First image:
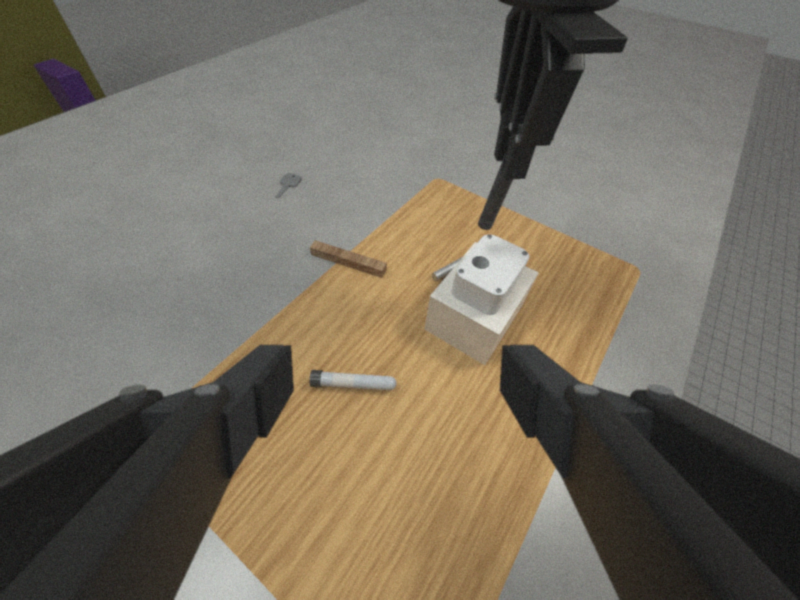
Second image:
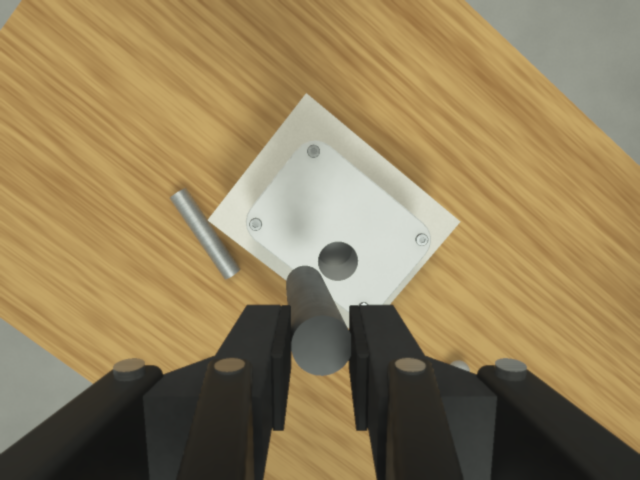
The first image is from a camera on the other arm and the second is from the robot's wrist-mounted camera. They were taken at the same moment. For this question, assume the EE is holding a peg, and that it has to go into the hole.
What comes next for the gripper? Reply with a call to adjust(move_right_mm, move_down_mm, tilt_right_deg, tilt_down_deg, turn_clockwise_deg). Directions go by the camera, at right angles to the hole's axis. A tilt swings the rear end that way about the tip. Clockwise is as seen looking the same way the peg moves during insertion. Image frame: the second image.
adjust(13.2, -0.6, -3, 4, 0)
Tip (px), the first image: (484, 224)
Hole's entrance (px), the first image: (480, 262)
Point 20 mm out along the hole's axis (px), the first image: (485, 246)
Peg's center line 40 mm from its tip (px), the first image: (501, 186)
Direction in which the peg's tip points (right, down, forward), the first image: [-0.12, 0.57, 0.81]
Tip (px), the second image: (304, 284)
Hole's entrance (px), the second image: (338, 261)
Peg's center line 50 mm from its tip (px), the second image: (315, 323)
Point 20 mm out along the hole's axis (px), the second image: (341, 273)
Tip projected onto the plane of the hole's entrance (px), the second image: (304, 262)
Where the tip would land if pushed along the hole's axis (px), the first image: (477, 251)
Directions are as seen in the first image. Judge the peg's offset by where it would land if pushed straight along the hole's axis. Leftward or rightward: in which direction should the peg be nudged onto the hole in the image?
Rightward
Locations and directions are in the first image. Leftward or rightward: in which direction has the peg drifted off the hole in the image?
Leftward
